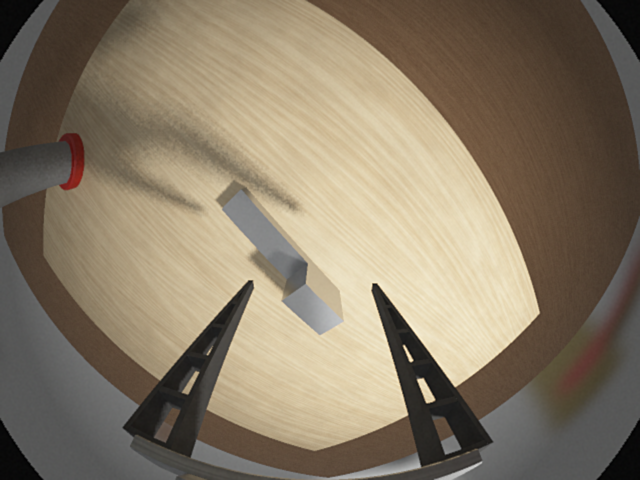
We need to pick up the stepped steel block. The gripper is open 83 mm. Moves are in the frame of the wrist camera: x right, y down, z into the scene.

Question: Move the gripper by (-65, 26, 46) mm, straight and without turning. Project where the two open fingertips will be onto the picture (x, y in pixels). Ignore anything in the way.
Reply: (206, 297) and (288, 304)

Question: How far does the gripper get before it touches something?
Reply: About 72 mm

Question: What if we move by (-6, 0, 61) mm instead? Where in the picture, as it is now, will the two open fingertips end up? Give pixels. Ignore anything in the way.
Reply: (265, 272) and (351, 274)

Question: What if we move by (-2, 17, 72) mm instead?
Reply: (272, 287) and (353, 289)

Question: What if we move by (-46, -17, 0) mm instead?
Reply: (197, 258) and (305, 262)

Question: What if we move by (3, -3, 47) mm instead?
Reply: (271, 271) and (363, 272)

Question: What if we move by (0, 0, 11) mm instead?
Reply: (258, 281) and (368, 283)

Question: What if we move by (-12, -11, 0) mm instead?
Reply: (237, 267) and (355, 271)

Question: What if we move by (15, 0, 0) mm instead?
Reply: (273, 284) and (391, 286)

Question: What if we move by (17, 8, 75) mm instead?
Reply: (290, 278) and (371, 279)
